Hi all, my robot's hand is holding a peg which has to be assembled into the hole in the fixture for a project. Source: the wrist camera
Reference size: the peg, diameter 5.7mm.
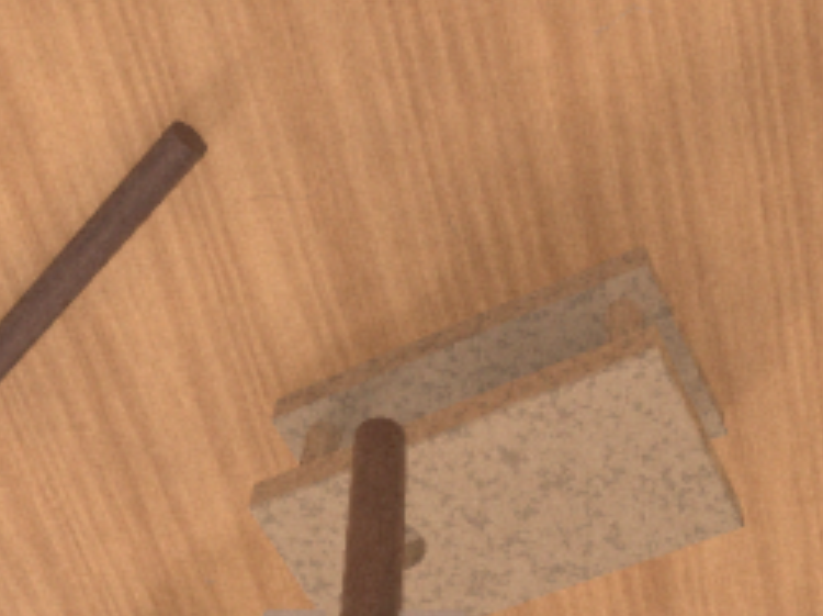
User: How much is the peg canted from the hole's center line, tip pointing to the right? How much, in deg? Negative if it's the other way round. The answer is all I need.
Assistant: -3
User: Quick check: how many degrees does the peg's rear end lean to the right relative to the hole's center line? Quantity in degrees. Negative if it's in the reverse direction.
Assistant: 3
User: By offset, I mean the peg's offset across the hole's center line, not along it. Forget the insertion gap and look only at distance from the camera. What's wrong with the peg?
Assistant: Too close to the camera.
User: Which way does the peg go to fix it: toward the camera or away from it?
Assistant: Away from the camera, 30 mm.
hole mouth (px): (396, 546)
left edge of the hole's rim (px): (366, 542)
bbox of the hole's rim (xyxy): [366, 521, 426, 570]
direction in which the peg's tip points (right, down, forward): [0.05, -0.56, 0.83]
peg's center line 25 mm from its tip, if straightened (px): (358, 586)
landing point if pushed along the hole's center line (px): (395, 337)
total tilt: 3 degrees
